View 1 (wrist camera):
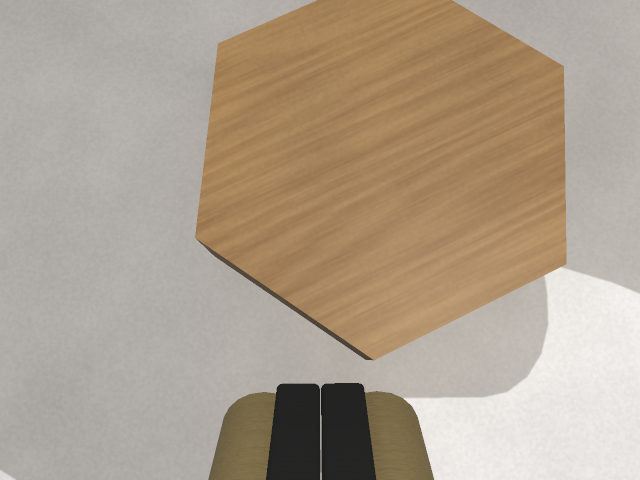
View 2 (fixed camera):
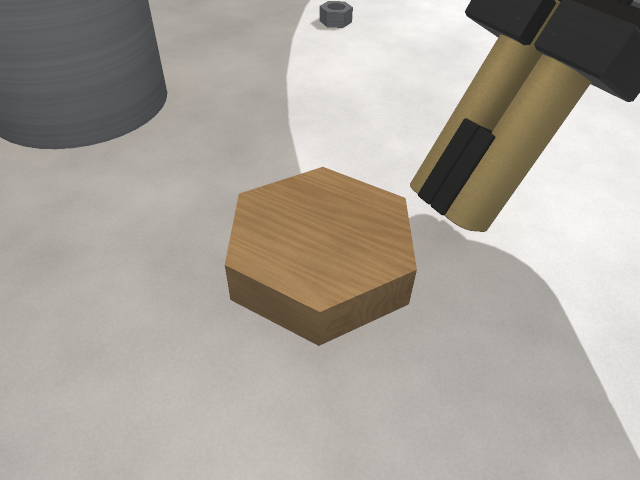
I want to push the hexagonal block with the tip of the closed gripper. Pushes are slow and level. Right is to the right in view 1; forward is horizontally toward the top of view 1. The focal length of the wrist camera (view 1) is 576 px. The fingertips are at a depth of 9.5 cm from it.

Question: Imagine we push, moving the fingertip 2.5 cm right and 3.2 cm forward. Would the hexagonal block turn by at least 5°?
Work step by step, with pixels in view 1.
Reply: The push goes from (320, 449) to (464, 259).
In view 1, it goes mostly up.
The center of mass is at (379, 166). Projected to the push's height, it's at (382, 159).
The push's line passes right of the center of mass.
Pushing up, right of the center of mass, turns it counterclockwise.
Answer: Yes
